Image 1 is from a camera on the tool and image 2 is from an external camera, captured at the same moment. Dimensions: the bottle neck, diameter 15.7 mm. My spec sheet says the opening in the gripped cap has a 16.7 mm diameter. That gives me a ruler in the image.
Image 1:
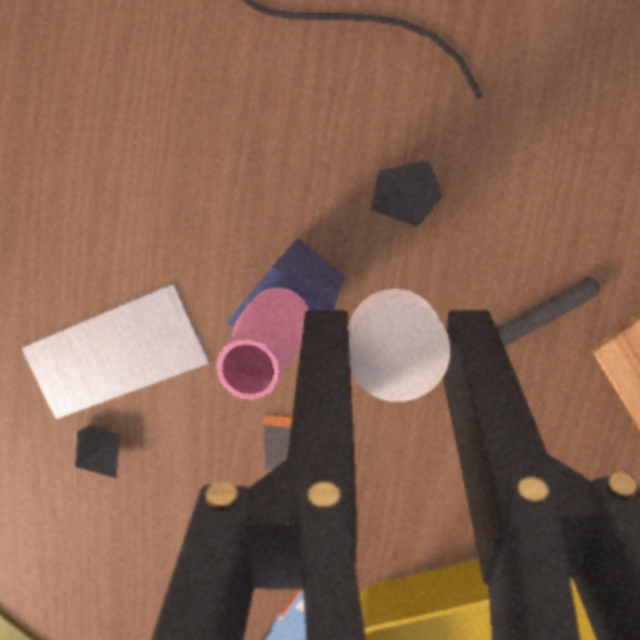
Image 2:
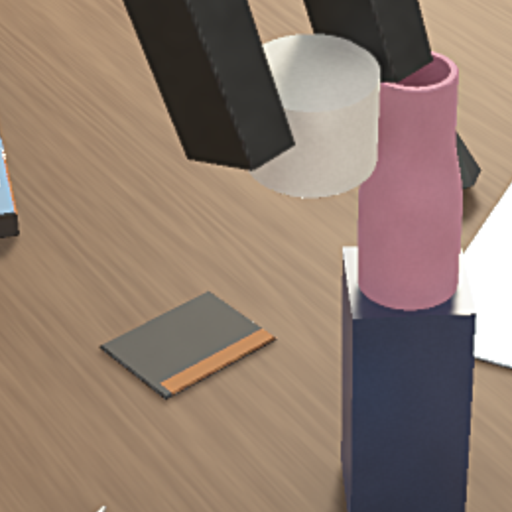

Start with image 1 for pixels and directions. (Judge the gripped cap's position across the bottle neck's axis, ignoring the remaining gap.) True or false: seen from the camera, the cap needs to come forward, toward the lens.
False

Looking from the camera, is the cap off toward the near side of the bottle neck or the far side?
Near side

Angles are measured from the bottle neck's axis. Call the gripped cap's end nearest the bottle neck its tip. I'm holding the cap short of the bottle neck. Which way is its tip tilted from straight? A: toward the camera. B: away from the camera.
B

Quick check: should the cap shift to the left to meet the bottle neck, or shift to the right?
It should shift to the left.

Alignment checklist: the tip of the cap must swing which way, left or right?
right
